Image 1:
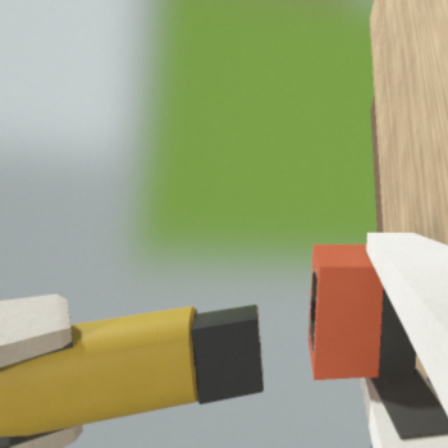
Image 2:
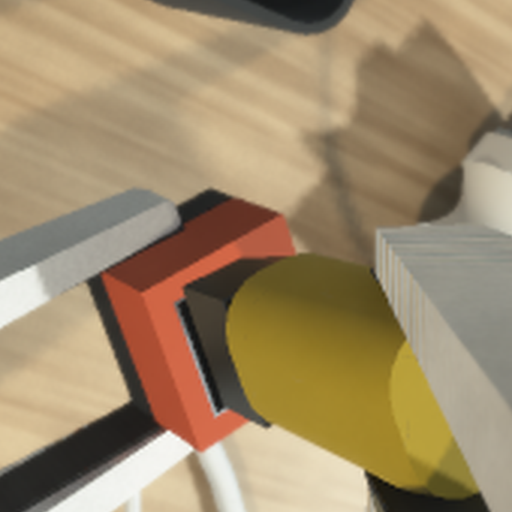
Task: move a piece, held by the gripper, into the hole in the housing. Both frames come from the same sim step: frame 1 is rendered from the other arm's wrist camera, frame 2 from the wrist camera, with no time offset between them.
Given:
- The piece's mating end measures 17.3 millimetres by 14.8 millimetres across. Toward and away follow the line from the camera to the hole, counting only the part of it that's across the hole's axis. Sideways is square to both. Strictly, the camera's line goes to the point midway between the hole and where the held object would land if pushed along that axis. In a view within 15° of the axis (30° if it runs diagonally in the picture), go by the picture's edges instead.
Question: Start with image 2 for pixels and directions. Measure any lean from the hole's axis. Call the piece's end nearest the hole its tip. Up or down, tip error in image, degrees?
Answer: Down 2.8°
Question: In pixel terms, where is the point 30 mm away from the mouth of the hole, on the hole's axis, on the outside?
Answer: (356, 390)
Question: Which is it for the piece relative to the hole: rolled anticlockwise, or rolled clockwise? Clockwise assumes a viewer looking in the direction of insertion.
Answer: Clockwise
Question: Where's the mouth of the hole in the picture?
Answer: (242, 331)
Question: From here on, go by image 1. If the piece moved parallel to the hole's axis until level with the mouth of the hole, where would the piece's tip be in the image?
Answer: (312, 339)
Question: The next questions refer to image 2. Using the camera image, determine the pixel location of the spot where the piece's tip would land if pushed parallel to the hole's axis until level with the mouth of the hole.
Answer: (209, 300)
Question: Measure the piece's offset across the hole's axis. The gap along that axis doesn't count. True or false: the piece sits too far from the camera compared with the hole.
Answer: False
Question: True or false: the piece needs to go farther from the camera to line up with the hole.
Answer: True
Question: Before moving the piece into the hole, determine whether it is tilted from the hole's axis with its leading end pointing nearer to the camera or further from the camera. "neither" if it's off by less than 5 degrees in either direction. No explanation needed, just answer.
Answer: Further
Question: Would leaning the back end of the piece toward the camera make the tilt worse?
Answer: Yes
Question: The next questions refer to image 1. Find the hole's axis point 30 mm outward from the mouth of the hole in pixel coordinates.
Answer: (184, 309)
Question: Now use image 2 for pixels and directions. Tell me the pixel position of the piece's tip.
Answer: (251, 321)
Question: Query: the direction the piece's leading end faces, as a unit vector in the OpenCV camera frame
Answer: [-0.54, 0.08, 0.84]
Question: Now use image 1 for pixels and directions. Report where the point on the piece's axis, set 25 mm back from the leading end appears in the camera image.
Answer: (145, 361)
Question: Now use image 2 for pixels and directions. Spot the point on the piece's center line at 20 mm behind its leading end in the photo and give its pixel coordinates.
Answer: (318, 345)
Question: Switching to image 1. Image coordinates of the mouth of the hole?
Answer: (313, 306)
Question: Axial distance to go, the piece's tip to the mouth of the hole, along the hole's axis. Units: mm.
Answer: 12.4 mm
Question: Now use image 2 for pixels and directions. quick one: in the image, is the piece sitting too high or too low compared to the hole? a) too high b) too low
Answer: a
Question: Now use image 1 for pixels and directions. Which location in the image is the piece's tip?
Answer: (260, 341)
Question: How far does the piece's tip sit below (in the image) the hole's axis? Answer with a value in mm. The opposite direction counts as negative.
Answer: 7.7
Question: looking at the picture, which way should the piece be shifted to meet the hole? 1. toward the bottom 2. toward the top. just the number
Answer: 2
